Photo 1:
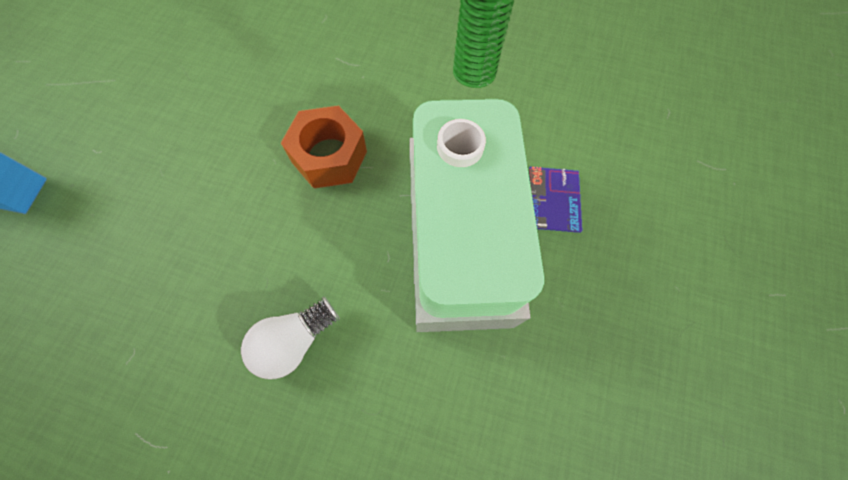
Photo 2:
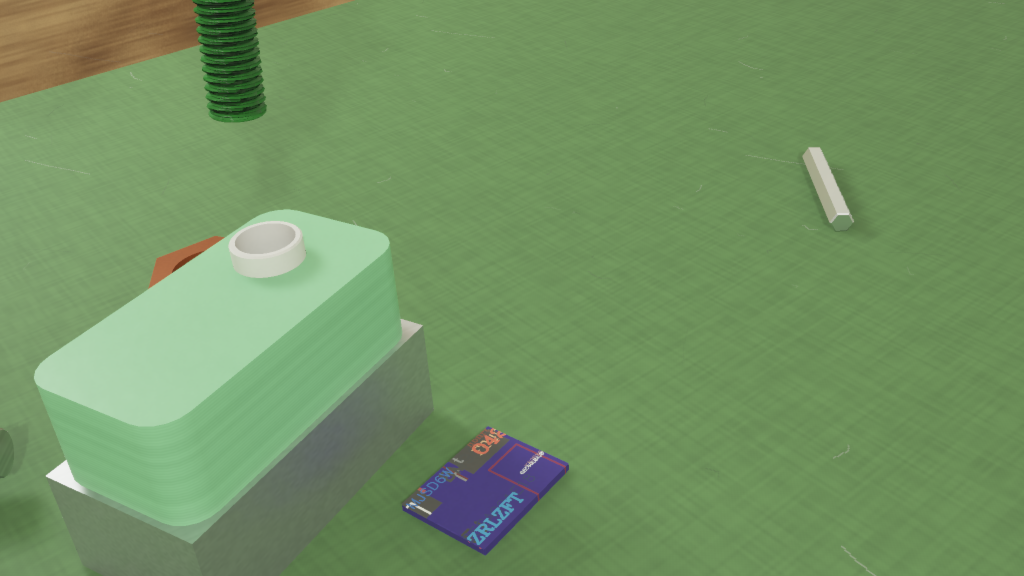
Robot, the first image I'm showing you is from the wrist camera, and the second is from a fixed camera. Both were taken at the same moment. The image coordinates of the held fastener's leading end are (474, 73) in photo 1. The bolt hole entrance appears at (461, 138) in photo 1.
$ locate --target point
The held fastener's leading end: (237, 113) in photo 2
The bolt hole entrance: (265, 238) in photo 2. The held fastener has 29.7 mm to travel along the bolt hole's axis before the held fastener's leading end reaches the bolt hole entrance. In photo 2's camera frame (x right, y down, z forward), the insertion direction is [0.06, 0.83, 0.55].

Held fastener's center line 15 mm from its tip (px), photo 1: (483, 20)
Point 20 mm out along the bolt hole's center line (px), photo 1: (469, 97)
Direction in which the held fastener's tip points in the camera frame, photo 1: [-0.03, 0.44, 0.90]
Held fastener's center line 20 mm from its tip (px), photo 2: (225, 15)
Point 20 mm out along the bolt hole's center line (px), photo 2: (247, 156)
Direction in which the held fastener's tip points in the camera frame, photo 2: [0.00, 0.88, 0.48]
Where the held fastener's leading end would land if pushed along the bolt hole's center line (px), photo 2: (265, 238)
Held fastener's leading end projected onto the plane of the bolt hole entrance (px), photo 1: (461, 138)

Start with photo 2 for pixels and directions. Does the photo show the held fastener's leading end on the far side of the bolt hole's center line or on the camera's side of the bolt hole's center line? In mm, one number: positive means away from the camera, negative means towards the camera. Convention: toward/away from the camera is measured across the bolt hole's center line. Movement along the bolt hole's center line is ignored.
0

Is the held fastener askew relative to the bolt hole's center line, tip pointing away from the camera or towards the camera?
Towards

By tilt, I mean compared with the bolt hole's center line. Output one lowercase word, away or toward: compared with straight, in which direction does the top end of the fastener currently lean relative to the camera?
away

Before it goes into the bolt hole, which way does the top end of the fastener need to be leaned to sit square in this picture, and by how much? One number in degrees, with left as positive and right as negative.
5°
